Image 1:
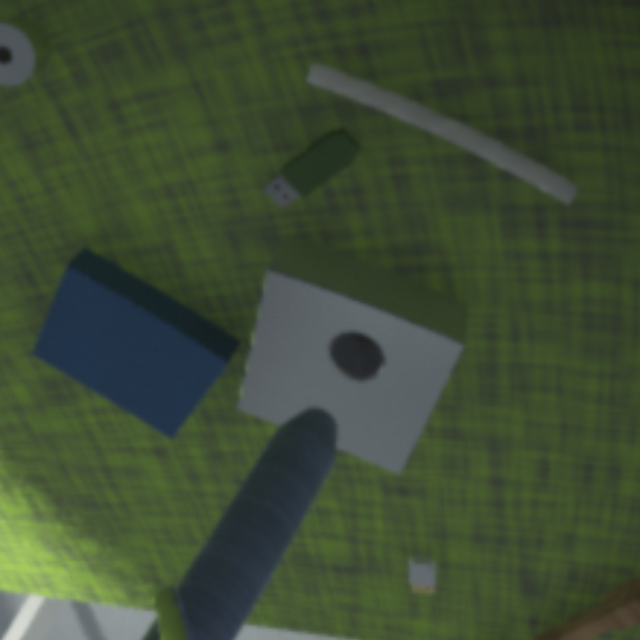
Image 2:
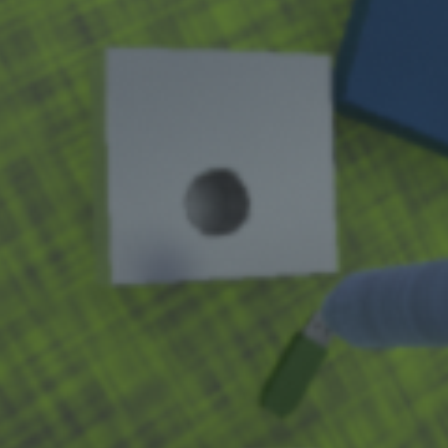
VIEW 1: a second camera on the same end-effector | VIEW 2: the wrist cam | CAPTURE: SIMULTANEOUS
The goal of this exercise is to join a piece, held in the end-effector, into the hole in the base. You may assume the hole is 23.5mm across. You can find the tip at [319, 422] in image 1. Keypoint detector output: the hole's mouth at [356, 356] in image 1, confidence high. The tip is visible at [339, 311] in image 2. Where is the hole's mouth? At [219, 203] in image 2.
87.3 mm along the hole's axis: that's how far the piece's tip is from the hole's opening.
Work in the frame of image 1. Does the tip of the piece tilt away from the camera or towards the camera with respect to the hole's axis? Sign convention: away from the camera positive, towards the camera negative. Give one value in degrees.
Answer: -5
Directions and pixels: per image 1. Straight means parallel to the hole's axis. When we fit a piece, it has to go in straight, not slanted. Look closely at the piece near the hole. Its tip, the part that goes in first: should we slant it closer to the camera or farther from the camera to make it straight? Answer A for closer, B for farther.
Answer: B
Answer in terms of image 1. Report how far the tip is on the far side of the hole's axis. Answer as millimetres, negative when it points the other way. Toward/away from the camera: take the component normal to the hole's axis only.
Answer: -34
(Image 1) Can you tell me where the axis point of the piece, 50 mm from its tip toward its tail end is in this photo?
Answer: [251, 537]
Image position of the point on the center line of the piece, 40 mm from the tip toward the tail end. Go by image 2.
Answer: [429, 304]
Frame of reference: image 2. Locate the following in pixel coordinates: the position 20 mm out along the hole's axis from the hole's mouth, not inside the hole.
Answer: [237, 200]
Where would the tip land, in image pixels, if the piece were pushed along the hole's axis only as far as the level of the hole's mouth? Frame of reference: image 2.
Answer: [237, 296]
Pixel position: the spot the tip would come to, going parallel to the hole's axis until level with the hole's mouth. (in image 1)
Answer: [364, 289]
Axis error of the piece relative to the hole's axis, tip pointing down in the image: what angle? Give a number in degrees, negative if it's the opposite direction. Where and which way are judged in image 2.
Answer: 6
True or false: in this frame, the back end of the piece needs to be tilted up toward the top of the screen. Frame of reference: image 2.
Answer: False
